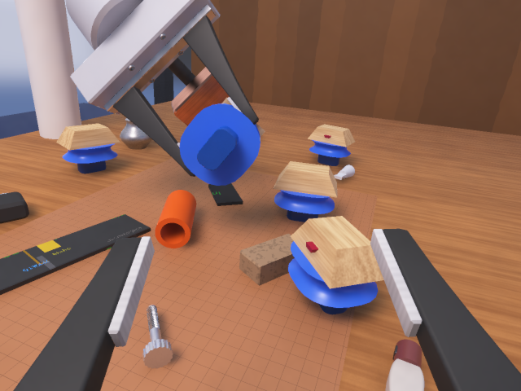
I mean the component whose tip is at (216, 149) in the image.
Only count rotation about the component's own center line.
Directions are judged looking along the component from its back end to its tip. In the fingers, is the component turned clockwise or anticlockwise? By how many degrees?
Clockwise, 9°
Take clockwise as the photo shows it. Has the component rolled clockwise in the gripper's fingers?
No
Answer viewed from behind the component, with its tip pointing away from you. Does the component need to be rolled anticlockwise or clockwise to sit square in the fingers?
Anticlockwise
